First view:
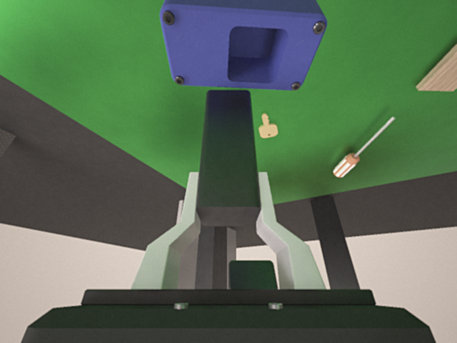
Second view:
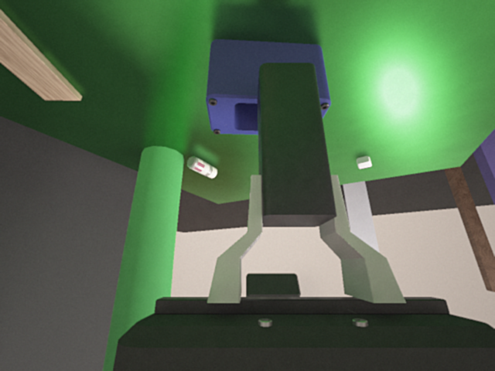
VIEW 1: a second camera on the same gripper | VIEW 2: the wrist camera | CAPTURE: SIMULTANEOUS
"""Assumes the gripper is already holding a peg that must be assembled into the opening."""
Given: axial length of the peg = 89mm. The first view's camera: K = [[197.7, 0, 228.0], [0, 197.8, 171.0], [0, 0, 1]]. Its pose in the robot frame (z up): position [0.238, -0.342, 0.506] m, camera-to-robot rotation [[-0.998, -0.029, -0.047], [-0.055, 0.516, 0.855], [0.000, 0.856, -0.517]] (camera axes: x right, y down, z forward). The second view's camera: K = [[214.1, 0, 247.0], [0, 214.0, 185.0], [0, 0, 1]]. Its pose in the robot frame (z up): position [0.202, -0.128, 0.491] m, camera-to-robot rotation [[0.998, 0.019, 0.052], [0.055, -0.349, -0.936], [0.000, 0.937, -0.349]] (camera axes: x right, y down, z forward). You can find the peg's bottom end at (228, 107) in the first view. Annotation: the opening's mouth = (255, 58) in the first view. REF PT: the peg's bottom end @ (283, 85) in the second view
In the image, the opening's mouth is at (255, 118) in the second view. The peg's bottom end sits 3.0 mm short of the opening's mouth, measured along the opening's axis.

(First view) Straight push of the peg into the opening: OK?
Not yet. Roll the peg 3° clockwise, as seen from its rear end. Move the peg 21 mm to the right and 36 mm toward the viewer. Then slide it straight in.

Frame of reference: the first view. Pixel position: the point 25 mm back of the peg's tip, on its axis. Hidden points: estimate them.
(228, 131)

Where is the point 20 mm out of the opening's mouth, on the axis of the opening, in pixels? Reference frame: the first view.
(257, 77)

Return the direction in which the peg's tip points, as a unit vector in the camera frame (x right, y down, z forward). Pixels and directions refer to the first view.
[0.00, -0.86, 0.52]

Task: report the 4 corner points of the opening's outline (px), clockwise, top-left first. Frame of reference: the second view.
(234, 102), (280, 104), (272, 131), (234, 130)

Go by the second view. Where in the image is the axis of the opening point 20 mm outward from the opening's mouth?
(255, 139)

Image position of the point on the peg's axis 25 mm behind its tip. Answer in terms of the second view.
(285, 117)

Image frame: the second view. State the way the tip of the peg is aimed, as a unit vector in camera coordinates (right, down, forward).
[0.00, -0.94, 0.35]

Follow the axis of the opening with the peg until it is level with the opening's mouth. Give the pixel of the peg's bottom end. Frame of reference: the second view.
(283, 81)

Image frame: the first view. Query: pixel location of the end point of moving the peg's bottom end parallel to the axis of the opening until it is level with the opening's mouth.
(228, 105)

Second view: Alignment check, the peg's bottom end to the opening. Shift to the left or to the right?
left

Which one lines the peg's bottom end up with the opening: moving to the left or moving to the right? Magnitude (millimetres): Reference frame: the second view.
21 mm left

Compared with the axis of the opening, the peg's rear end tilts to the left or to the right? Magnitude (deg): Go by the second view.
0°
